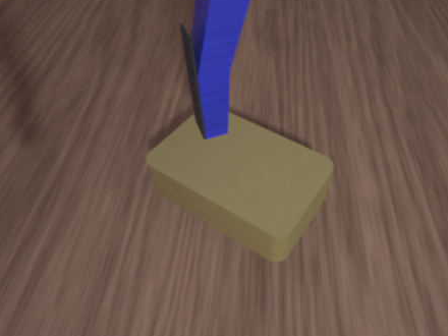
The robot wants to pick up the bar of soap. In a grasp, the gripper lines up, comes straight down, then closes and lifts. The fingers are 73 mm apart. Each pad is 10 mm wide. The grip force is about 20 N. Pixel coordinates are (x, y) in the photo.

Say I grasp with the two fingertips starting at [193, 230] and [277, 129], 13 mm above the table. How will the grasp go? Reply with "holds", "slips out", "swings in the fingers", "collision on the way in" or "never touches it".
holds
